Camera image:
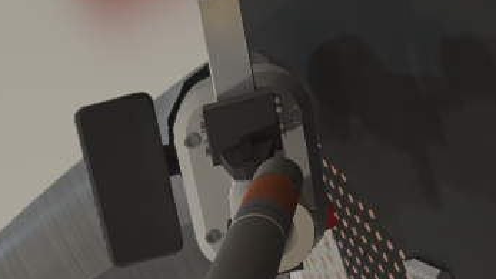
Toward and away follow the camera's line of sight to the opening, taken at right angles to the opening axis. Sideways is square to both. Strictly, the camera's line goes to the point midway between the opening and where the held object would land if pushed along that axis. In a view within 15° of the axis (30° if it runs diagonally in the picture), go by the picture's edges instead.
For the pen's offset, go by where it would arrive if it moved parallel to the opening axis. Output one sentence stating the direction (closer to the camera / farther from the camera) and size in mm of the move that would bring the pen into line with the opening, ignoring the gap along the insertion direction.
Move it 21.9 mm farther from the camera.
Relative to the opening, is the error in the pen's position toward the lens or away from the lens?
Toward the lens
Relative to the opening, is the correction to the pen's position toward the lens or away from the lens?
Away from the lens
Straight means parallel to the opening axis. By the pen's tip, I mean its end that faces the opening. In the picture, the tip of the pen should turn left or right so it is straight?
left
